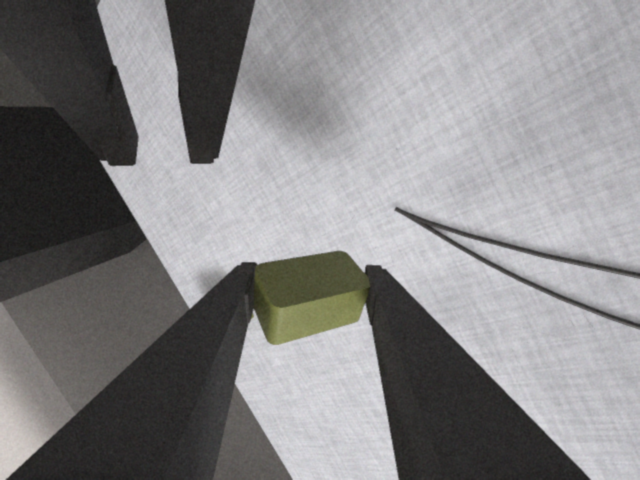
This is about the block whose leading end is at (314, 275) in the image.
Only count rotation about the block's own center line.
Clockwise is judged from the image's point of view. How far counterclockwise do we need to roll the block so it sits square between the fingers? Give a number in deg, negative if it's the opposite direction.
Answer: -26
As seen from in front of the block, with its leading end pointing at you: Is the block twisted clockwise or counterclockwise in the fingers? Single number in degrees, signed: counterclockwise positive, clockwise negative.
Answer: +26
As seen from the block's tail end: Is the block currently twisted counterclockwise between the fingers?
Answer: no
